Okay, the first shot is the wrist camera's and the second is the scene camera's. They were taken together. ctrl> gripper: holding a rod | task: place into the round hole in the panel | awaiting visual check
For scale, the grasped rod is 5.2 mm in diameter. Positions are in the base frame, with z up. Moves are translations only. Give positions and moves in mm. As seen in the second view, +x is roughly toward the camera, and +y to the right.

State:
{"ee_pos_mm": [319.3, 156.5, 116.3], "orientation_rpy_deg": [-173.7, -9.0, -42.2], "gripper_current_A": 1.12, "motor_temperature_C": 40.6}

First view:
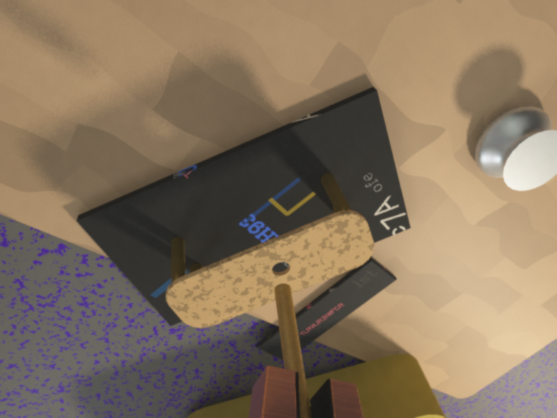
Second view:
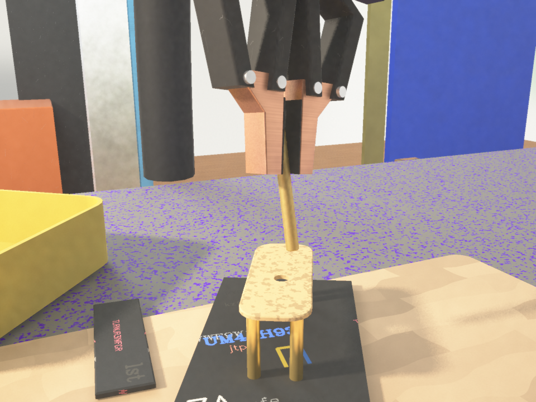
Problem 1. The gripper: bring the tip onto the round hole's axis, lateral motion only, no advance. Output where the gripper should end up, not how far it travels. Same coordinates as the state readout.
[319.7, 152.0, 116.3]
